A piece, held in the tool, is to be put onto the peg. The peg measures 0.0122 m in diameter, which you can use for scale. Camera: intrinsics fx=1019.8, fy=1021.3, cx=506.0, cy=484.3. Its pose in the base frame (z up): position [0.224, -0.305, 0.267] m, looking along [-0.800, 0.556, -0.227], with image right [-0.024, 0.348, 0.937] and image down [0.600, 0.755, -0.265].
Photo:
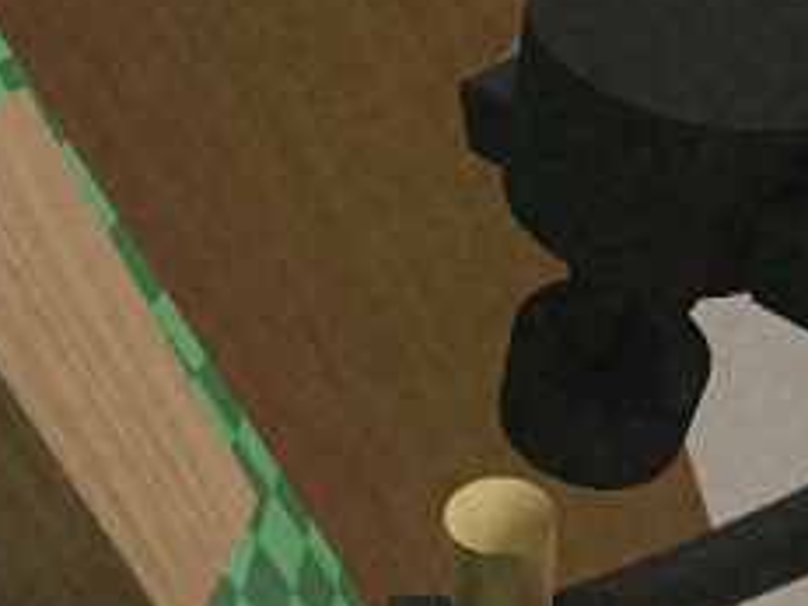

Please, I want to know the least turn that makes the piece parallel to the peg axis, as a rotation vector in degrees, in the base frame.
[8, -2, -8]
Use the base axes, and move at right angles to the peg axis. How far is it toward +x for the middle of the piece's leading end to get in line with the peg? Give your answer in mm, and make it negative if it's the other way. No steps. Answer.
3
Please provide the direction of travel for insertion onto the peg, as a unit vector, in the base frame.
[-0.08, 0.94, -0.34]
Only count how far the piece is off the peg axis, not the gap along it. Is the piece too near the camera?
No
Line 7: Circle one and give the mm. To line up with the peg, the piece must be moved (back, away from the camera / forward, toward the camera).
Forward, toward the camera, 3 mm
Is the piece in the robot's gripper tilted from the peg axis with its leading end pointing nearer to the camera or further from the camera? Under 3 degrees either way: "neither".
further
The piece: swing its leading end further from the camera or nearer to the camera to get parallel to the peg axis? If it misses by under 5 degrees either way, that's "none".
nearer
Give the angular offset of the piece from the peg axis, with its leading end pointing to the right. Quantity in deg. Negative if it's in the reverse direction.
-8
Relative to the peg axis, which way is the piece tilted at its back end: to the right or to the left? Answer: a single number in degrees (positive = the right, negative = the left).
8
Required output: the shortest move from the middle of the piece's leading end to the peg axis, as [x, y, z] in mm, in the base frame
[3.0, -3.0, -8.9]
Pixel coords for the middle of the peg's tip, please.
[500, 514]
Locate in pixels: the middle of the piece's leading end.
[590, 418]
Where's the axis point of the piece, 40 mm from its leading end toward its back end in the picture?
[696, 51]
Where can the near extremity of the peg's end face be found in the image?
[497, 554]
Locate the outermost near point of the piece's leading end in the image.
[589, 490]
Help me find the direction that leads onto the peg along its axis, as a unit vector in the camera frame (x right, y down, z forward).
[0.01, 0.75, 0.67]
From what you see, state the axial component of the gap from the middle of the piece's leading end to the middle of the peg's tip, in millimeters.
11 mm
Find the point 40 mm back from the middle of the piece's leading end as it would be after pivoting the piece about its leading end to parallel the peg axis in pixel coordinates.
[616, 12]
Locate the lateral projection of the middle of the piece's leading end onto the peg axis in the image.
[499, 435]
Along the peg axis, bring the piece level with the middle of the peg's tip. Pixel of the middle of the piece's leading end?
[586, 496]
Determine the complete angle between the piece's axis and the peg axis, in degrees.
12 degrees
